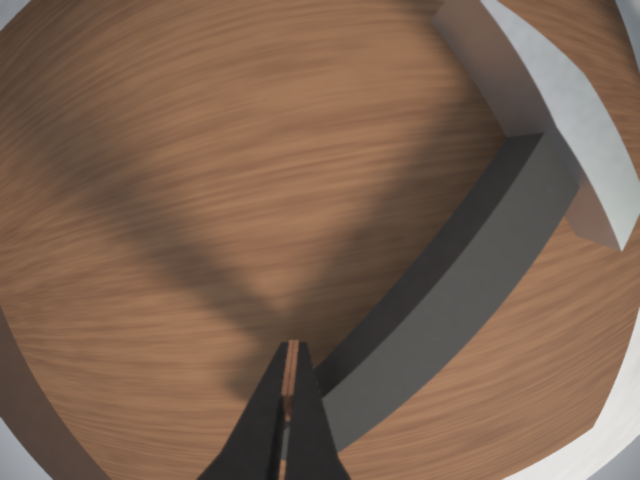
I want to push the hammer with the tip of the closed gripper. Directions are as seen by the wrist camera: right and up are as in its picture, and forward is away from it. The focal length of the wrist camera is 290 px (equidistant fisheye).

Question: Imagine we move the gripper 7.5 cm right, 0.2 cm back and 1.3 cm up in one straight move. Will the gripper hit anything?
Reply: Yes.

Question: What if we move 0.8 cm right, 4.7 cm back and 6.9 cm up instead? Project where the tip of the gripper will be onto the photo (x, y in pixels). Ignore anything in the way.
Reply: (311, 111)

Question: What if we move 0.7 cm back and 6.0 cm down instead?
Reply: (298, 475)

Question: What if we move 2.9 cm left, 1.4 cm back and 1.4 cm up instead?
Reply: (205, 324)
